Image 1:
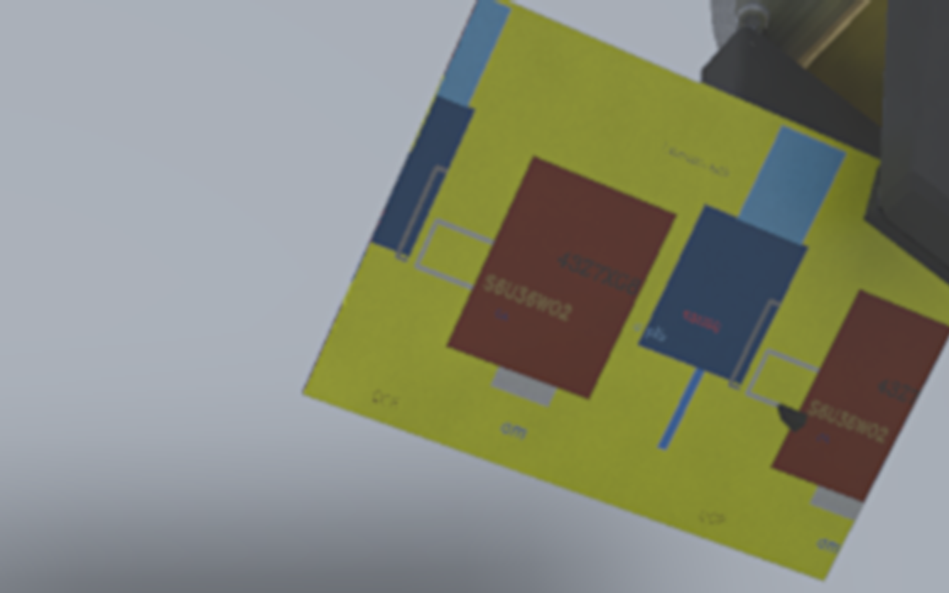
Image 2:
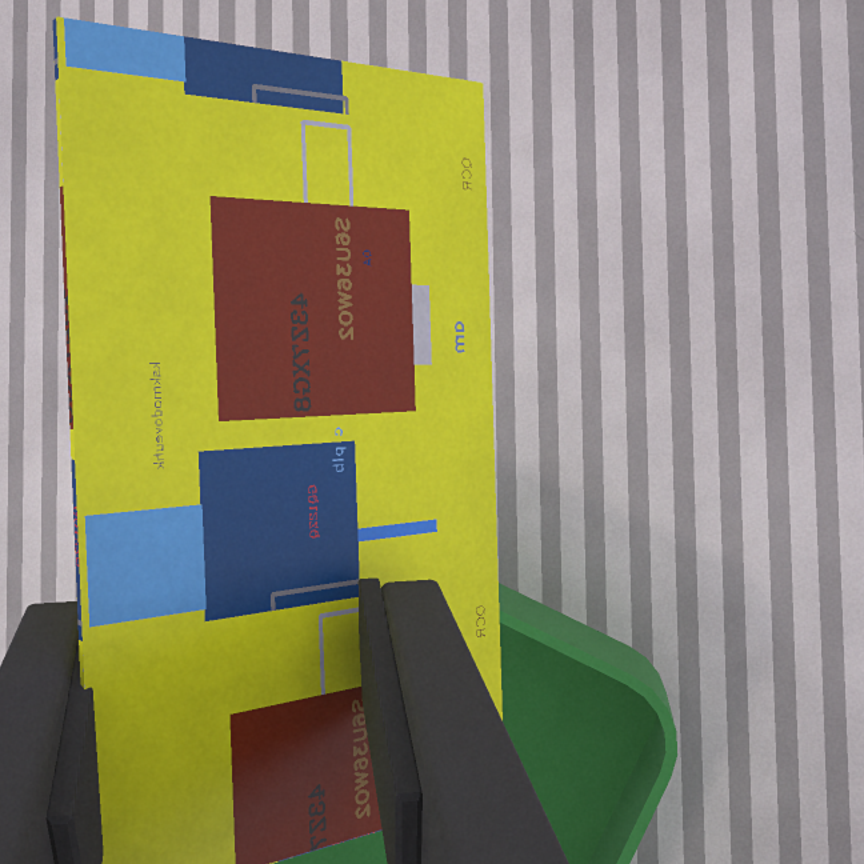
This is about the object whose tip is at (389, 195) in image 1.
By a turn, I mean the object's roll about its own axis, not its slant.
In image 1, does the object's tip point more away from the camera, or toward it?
Toward
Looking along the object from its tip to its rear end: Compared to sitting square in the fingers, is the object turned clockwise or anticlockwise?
Anticlockwise
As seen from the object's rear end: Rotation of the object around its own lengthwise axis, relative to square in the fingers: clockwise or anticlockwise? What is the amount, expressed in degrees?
31.9° clockwise
